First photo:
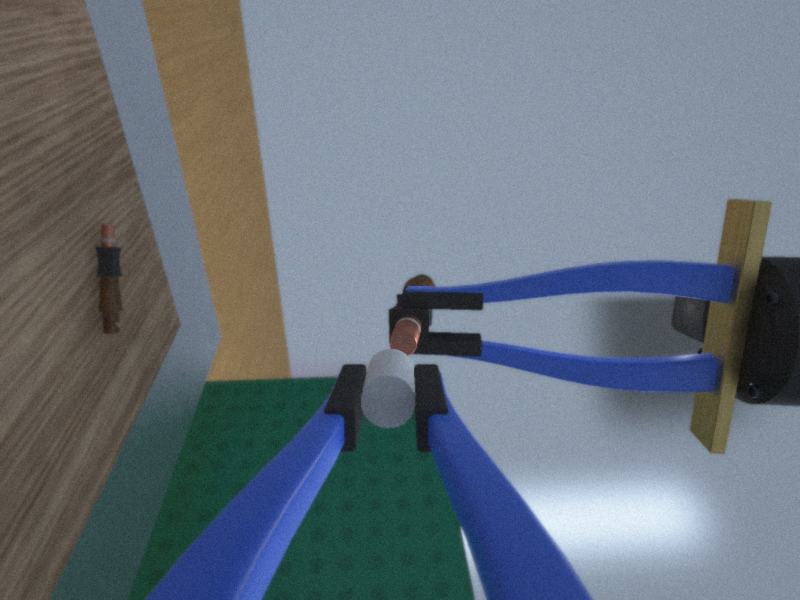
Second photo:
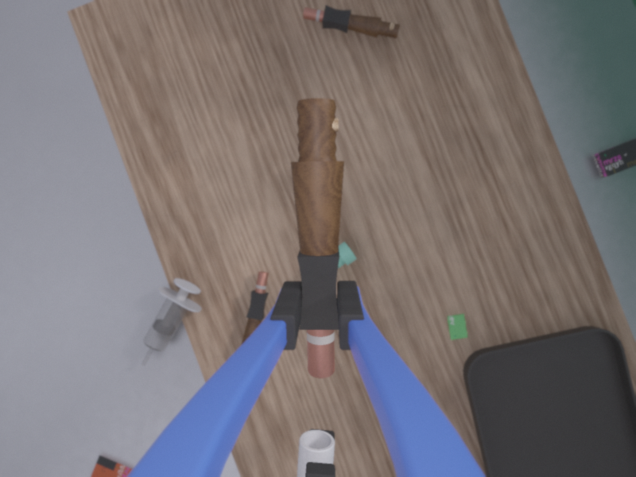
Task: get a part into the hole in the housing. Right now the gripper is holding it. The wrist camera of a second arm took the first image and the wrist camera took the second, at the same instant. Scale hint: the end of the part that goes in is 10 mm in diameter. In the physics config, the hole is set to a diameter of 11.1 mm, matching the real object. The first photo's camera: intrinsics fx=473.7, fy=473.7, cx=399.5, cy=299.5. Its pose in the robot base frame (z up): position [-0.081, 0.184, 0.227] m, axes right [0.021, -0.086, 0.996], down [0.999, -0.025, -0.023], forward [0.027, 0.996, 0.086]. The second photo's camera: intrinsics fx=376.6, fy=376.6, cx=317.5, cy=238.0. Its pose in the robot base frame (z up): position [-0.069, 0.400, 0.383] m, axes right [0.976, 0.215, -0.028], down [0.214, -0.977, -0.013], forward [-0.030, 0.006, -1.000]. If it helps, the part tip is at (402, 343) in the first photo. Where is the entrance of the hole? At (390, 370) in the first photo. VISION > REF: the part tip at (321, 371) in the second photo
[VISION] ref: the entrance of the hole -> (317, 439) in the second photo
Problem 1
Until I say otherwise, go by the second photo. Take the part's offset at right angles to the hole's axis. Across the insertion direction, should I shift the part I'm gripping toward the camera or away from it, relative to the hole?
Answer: I should shift it away from the camera.
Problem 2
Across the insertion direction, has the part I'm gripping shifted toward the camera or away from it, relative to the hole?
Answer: It has shifted toward the camera.
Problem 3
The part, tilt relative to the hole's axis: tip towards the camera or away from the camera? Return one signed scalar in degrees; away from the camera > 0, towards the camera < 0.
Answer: +6
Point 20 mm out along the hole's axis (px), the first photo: (392, 351)
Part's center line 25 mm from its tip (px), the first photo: (409, 323)
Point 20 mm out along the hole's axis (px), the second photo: (320, 390)
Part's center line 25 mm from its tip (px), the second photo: (320, 307)
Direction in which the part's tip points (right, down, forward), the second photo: [0.02, 0.98, 0.19]
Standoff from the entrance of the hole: 29.4 mm
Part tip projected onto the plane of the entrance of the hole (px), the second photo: (316, 445)
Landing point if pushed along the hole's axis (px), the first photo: (402, 369)
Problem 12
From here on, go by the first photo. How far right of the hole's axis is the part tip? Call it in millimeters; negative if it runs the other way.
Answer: +3.5
